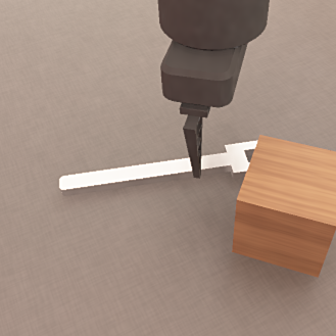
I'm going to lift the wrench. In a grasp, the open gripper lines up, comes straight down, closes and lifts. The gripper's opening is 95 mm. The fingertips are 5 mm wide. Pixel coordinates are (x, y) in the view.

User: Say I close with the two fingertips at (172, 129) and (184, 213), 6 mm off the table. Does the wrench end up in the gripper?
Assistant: Yes
